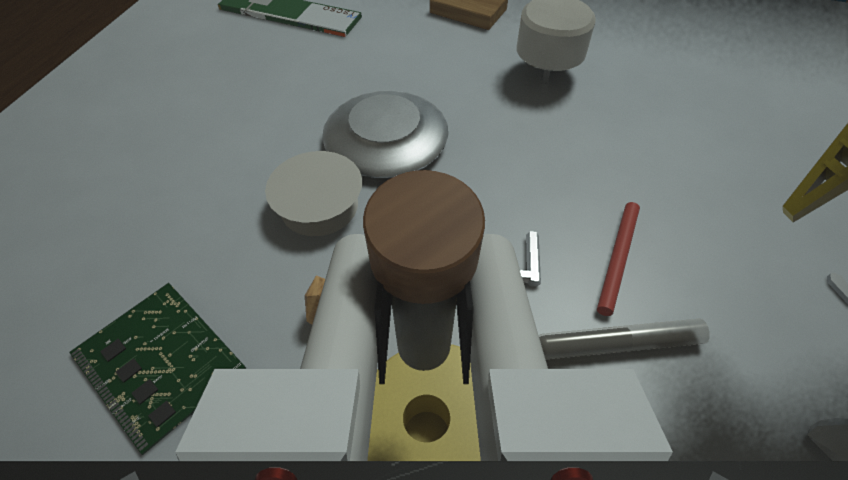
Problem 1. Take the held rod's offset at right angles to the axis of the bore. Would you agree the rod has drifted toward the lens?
No
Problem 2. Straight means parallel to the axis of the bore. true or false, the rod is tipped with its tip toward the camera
false
